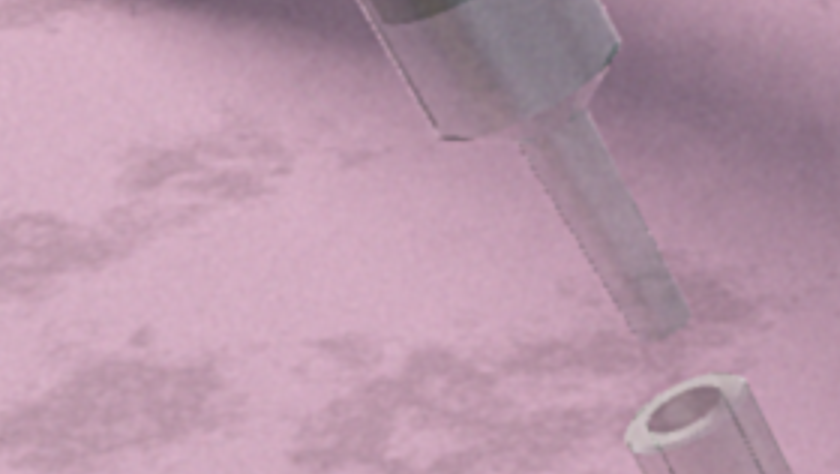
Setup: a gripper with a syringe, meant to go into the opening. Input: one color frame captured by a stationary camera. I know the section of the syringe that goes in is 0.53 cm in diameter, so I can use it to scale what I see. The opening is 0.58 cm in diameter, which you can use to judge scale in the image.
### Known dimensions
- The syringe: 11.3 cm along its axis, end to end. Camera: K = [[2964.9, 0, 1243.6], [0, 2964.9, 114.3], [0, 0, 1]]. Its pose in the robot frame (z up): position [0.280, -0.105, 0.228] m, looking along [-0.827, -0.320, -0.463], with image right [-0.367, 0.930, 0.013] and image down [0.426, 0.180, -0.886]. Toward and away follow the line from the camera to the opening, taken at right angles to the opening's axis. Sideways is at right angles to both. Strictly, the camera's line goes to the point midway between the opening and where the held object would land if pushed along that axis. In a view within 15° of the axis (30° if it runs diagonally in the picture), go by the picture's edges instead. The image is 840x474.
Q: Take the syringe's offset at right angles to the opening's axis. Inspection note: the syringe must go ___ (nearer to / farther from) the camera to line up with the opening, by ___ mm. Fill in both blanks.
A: Nearer to, 1.7 mm
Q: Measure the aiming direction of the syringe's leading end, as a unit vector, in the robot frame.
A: [-0.10, 0.38, -0.92]
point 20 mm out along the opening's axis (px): [561, 173]
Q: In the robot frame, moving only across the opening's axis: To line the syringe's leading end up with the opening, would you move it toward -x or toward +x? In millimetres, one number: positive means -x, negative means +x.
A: -2.2
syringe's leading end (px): [664, 326]
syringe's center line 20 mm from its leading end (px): [530, 89]
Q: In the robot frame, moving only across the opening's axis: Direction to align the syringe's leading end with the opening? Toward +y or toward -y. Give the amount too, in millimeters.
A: +y, 0.2 mm
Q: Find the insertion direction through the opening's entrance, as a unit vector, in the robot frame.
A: [-0.10, 0.34, -0.93]
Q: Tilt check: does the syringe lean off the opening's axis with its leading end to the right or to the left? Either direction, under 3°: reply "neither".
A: neither
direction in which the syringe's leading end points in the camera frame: [0.38, 0.84, 0.39]
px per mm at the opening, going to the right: 14.4
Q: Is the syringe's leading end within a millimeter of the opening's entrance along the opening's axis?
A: no
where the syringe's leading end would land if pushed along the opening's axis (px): [698, 391]
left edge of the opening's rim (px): [647, 428]
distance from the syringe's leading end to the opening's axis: 2.2 mm
